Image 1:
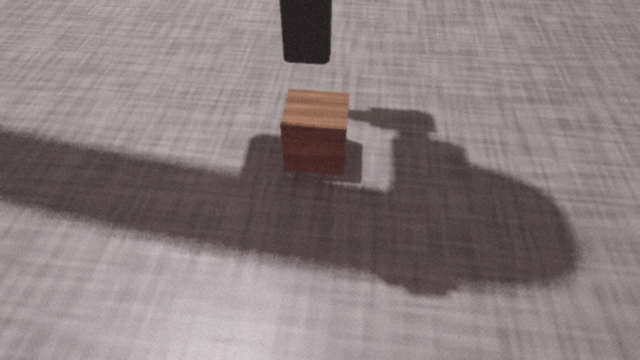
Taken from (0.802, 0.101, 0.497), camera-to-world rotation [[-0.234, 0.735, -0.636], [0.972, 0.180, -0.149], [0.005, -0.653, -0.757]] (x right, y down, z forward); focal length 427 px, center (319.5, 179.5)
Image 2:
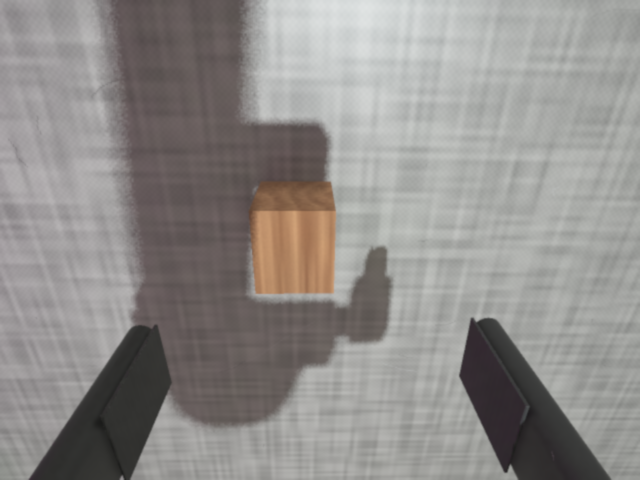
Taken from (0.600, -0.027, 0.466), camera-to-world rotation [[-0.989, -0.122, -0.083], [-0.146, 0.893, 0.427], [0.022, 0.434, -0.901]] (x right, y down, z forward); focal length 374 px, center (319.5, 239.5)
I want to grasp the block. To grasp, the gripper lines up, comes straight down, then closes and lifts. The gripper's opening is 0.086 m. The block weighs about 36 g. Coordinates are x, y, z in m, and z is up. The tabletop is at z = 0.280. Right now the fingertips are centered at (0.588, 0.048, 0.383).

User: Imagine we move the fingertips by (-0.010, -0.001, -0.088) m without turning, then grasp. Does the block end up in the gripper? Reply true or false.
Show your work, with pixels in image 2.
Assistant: Open fingertips: (248, 229) and (420, 226)
Their height above the table: 0.015 m
Way in: clear.
The fingers overlap it by 0.027 m from their tips.
Width at the pads: 0.035 m
Once gripped, the pads press on it head-on.
Weight: about 36 g
Center of mass: (295, 234), 0.001 m horizontally from the middle of where it's gripped
The pads can hold that.
Answer: true

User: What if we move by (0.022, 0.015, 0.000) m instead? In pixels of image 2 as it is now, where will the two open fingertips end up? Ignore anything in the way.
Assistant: (90, 385) and (378, 378)

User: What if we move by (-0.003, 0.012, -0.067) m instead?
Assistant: (223, 271) and (408, 268)
